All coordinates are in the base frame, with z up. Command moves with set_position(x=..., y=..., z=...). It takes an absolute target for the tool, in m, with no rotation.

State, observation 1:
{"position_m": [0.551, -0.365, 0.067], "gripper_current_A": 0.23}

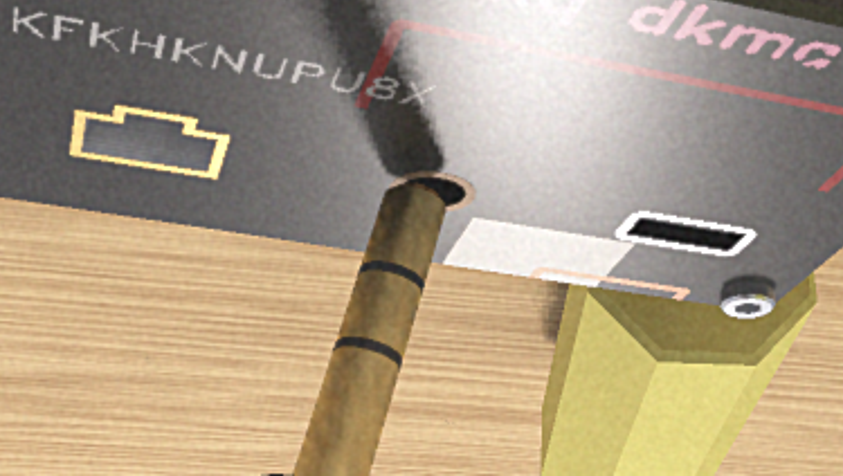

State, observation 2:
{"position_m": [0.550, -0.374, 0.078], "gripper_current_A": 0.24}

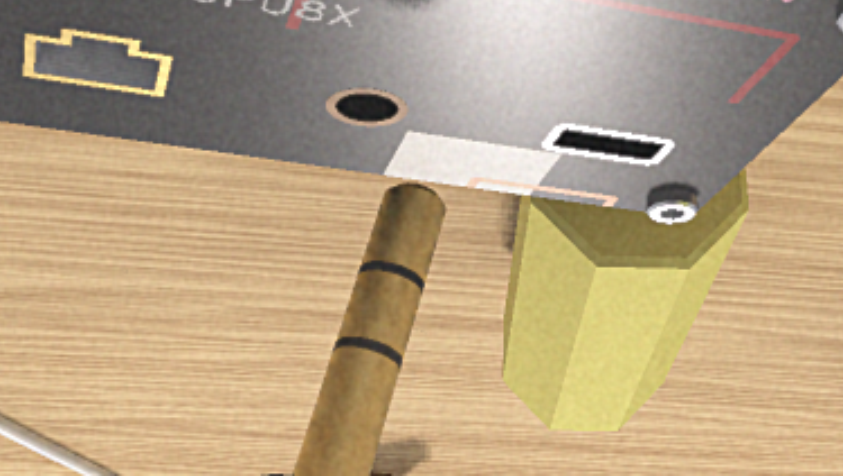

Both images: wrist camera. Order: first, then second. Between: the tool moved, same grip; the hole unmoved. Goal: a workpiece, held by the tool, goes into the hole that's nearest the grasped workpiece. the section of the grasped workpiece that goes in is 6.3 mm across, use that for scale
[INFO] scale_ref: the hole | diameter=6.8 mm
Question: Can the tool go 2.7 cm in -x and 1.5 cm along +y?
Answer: set_position(x=0.523, y=-0.359, z=0.078)
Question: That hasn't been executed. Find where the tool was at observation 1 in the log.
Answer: [0.551, -0.365, 0.067]
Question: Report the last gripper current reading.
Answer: 0.24 A
